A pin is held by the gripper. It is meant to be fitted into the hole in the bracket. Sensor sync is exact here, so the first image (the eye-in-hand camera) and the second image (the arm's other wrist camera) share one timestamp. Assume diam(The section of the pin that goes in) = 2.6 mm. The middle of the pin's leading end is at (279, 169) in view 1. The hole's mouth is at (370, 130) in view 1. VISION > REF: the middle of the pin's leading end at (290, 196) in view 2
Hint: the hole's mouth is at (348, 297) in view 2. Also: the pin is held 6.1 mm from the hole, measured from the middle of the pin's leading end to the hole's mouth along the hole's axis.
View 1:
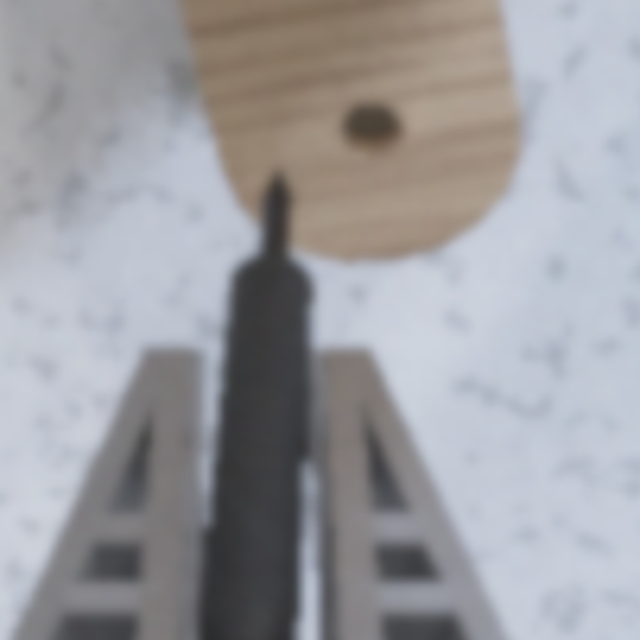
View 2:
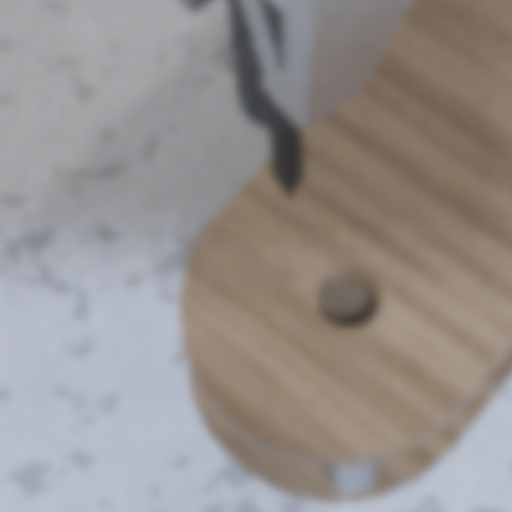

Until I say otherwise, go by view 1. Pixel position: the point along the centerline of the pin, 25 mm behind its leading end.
(265, 368)
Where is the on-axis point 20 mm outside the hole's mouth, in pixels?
(382, 280)
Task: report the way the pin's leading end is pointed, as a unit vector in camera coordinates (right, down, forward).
[0.05, -0.47, 0.88]
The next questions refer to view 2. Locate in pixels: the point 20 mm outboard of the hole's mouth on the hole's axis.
(351, 186)
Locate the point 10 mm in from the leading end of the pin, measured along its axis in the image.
(285, 131)
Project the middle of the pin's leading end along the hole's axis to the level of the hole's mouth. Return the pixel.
(291, 229)
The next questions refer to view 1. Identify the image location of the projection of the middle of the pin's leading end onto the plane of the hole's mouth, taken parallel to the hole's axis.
(278, 126)
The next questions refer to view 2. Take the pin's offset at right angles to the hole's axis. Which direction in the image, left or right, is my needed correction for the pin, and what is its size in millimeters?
Right, 4.6 mm
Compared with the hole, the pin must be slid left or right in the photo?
Right
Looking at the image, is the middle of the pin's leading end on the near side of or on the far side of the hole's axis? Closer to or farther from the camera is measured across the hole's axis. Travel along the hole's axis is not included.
Far side
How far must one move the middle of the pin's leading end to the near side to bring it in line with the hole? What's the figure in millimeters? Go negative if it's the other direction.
6.1
